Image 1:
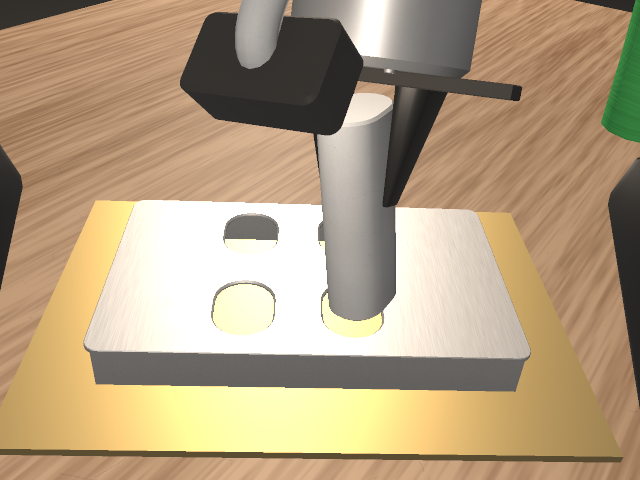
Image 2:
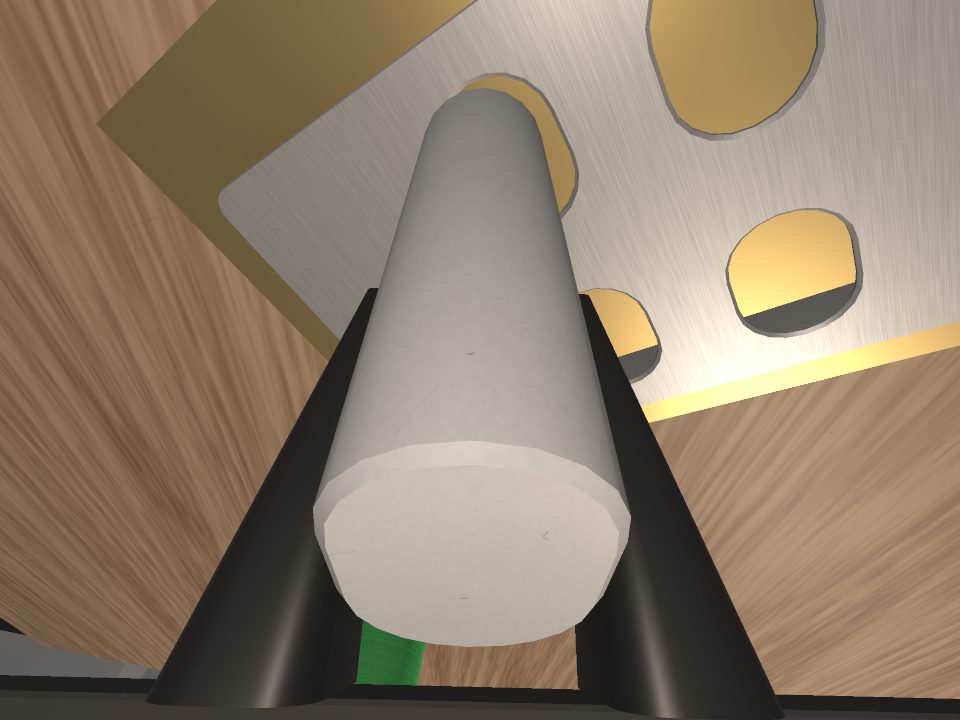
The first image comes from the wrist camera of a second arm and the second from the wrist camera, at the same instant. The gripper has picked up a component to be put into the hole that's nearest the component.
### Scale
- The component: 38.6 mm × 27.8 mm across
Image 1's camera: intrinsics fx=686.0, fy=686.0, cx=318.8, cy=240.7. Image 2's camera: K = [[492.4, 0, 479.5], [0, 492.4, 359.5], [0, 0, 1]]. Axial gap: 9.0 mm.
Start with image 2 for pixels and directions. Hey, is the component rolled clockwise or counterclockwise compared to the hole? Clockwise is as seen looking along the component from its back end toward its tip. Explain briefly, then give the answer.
Across its tip, its midline runs from (429, 173) to (534, 176)
Matched to the hole, that would run from (439, 200) to (528, 147)
So it's rolled about 33° clockwise
Answer: Clockwise

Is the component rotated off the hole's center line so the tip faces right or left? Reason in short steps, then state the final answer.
Tip at (482, 174)
50 mm back along its center line: (478, 290)
If it were straight, that would be at (439, 287)
The difference has a component of 38.4 px right
At about 5.97 px/mm, that's 38.4 / 5.97 = 6.4 mm
Its back end leans asin(6.4 / 50) = 7° that way, so its tip points left
Answer: Left

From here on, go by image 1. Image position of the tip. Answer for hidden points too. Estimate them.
(362, 298)

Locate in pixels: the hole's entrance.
(351, 308)

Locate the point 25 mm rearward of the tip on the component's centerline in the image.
(361, 255)

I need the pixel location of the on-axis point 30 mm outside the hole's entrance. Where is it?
(356, 260)

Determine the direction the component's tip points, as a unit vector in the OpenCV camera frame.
[0.06, 0.86, 0.51]

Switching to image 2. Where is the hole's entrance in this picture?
(507, 162)

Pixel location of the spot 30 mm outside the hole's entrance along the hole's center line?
(492, 214)

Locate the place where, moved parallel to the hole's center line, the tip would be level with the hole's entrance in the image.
(487, 161)

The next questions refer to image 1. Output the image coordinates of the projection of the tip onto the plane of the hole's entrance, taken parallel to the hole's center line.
(361, 312)
